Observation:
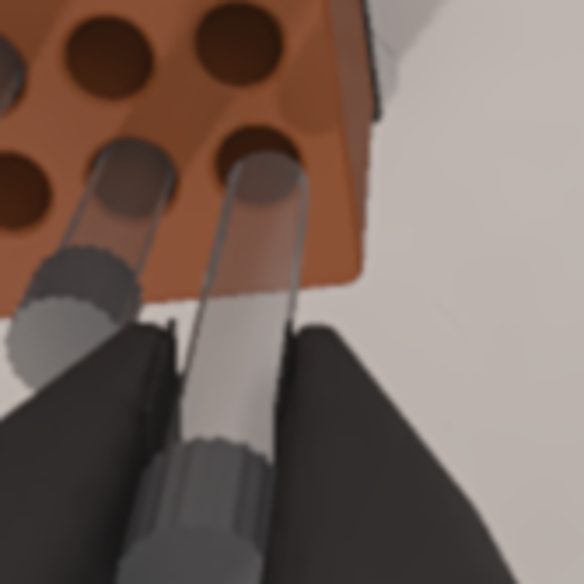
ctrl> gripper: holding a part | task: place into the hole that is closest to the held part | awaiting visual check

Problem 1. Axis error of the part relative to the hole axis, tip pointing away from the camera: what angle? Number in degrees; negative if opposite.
0.8
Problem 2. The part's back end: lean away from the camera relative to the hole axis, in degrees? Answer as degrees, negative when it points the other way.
-0.8
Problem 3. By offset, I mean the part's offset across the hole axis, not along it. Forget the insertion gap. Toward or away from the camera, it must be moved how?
Away from the camera
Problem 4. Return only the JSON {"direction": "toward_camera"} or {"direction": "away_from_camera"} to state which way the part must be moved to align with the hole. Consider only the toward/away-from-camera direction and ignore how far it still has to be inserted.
{"direction": "away_from_camera"}
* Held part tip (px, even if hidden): (269, 187)
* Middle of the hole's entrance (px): (257, 168)
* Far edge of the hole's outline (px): (249, 206)
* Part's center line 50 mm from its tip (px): (228, 411)
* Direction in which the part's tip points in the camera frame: [-0.01, -0.41, 0.91]
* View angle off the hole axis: 23.2 deg
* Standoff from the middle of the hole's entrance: 10.2 mm
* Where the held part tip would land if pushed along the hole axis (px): (275, 153)
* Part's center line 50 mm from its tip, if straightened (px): (223, 417)
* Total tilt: 0.9 deg
